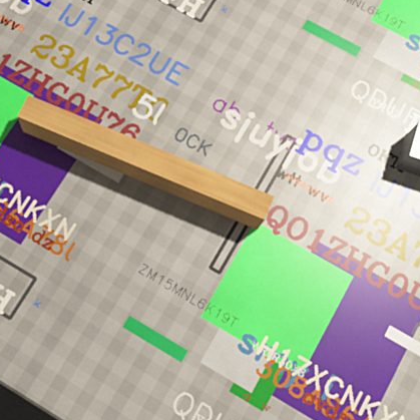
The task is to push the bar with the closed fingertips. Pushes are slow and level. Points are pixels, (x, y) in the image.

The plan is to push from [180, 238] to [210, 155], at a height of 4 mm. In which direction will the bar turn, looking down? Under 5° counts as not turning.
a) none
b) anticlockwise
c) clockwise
b
